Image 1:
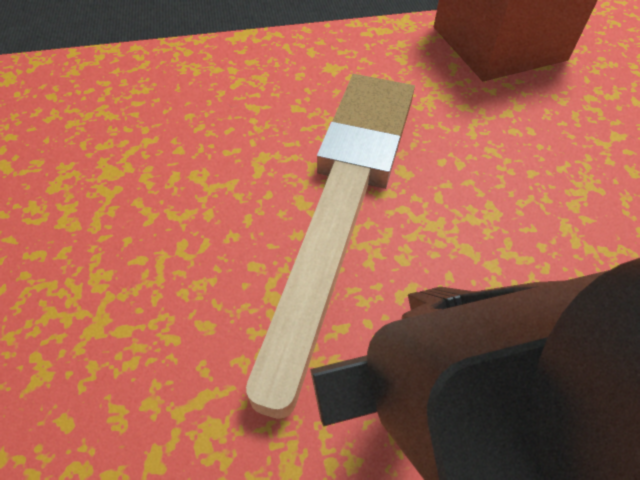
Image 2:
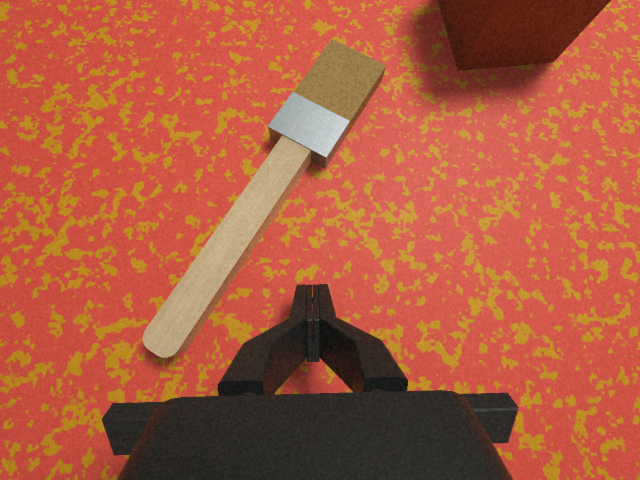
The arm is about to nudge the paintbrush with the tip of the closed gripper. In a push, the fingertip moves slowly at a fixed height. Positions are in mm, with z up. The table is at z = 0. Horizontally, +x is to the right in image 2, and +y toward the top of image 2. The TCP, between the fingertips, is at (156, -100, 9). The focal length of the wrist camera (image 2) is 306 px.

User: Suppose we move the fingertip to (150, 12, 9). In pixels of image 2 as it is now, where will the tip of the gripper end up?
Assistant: (304, 104)

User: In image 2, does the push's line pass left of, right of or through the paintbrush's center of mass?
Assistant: Right of it

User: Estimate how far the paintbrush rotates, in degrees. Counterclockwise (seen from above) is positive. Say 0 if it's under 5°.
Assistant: 13
